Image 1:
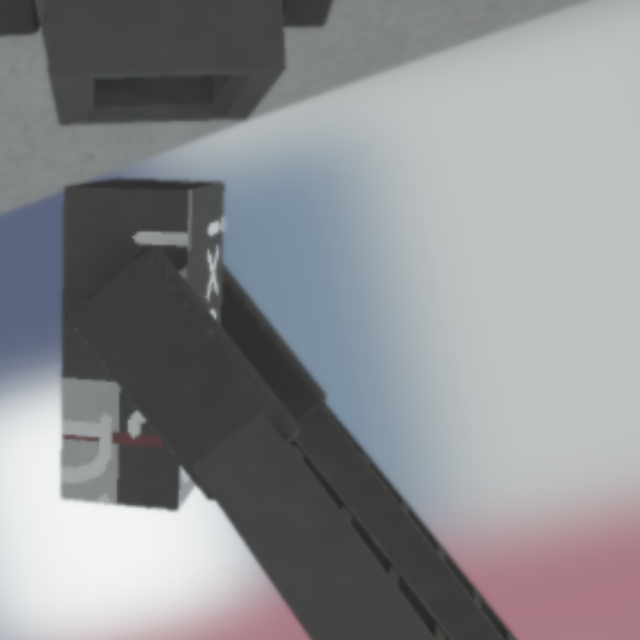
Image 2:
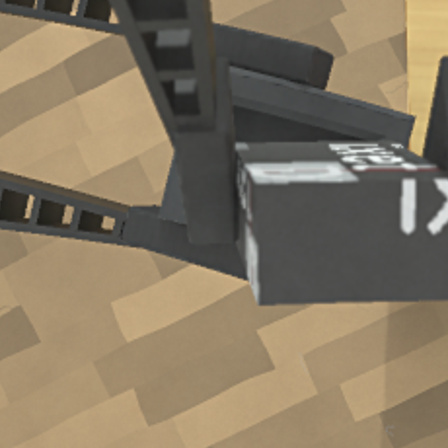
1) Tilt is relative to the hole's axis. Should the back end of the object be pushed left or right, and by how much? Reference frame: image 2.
Left, 8.0°
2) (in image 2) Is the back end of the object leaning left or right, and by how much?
Right, 8.0°
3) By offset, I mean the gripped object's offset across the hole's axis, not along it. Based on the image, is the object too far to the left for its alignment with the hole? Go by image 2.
No
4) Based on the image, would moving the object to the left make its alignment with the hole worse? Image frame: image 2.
No
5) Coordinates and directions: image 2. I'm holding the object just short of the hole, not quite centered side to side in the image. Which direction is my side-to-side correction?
Leftward.
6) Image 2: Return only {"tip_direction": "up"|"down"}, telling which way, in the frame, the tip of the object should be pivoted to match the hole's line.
{"tip_direction": "down"}
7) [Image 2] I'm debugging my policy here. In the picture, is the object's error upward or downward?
Downward
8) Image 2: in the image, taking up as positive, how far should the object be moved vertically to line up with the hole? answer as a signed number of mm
+2.8 mm
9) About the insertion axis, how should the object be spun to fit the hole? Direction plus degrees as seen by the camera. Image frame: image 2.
CW 15.7°
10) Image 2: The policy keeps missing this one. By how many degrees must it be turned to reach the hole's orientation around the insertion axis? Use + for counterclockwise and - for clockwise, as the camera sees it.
-15.7°
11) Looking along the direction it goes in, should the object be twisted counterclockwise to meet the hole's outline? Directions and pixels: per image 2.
No.
